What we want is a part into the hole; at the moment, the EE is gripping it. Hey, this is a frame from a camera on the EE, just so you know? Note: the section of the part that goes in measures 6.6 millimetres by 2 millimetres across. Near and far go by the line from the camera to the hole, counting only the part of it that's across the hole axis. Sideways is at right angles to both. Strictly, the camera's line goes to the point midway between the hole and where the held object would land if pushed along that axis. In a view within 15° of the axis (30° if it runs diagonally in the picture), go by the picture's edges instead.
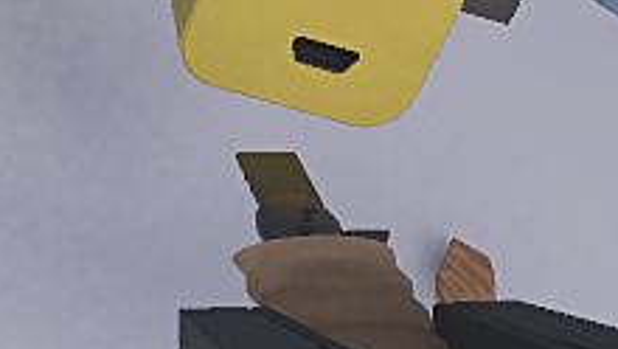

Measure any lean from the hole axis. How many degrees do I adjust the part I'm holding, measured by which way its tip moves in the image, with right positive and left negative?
7°
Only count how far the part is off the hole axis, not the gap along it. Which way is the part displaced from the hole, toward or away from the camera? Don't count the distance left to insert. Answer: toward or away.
away
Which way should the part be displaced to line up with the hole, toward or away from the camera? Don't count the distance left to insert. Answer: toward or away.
toward
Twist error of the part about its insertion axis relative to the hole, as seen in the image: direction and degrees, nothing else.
counterclockwise 14°
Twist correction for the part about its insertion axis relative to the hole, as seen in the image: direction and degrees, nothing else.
clockwise 14°
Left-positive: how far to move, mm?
-9.0 mm
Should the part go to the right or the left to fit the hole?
It should go to the right.
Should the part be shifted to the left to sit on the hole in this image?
No
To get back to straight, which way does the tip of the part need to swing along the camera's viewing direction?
Away from the camera
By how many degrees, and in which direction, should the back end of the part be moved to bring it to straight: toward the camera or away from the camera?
7°, toward the camera
